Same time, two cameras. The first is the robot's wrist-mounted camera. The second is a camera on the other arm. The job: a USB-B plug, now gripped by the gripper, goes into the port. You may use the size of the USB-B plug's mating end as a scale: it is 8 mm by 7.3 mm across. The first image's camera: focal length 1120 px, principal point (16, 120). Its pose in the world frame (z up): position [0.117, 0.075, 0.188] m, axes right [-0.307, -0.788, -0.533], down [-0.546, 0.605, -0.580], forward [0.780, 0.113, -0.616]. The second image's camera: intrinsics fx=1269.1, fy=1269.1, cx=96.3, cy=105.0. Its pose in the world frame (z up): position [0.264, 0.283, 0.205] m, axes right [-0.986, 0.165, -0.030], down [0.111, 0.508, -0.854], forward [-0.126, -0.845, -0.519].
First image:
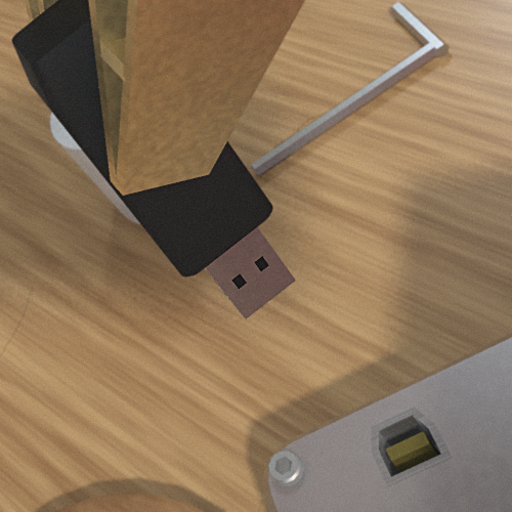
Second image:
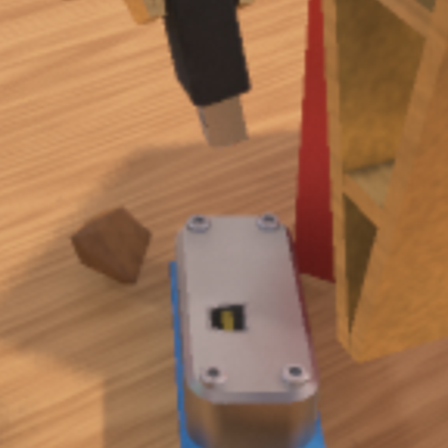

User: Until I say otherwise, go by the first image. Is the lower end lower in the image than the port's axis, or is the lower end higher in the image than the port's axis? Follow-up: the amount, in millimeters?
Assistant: 1.5 mm higher

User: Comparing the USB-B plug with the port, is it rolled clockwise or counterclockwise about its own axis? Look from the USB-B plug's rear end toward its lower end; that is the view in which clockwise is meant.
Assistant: Counterclockwise

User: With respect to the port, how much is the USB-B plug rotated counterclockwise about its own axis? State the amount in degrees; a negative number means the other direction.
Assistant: 15

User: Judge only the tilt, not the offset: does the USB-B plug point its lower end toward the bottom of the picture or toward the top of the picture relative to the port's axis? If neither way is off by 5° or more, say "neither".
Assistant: Down

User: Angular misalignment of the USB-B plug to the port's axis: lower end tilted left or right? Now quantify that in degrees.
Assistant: 3° right

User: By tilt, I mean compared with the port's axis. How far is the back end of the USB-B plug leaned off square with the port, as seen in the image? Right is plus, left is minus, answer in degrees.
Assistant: -3°
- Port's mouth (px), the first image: (405, 444)
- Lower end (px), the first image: (258, 286)
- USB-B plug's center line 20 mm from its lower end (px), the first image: (181, 183)
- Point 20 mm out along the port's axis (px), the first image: (361, 387)
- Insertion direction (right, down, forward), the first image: [0.53, 0.58, 0.62]
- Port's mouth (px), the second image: (228, 318)
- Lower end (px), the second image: (224, 135)
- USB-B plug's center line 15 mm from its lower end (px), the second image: (210, 71)
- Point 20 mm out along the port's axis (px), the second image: (230, 245)
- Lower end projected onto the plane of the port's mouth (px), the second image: (219, 326)
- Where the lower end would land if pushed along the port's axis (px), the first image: (384, 440)

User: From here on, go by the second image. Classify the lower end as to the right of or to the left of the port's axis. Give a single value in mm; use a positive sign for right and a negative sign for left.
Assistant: -1.8

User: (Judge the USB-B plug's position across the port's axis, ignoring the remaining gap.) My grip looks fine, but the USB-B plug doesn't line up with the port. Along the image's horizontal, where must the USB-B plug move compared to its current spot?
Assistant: To the right of it.
